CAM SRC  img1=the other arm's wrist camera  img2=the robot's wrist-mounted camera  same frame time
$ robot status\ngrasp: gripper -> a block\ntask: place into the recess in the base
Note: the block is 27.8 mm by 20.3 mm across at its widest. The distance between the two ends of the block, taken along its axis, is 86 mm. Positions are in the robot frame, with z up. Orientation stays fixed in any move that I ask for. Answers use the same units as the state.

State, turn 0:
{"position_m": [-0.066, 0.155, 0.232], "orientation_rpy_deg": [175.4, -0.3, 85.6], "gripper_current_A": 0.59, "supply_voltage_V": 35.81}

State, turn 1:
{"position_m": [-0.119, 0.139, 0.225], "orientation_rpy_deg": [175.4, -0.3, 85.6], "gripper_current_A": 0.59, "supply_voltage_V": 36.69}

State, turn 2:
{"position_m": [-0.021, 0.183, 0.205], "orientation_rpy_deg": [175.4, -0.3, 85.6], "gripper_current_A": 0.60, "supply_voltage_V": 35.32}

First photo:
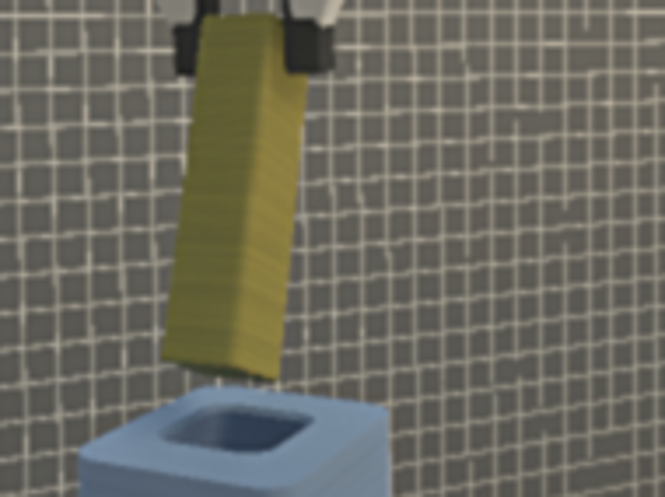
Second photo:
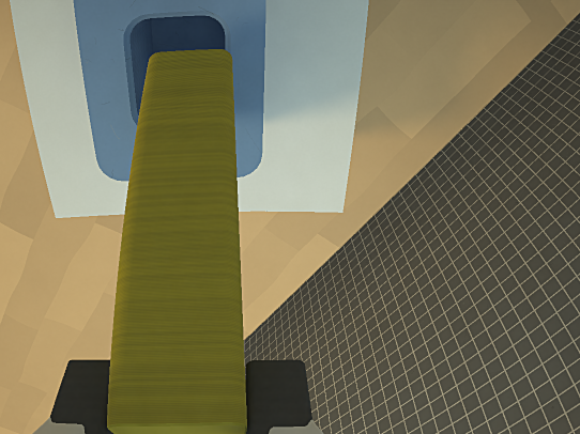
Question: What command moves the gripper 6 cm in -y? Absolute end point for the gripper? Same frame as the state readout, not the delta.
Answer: [-0.021, 0.123, 0.205]
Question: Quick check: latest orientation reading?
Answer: [175.4, -0.3, 85.6]
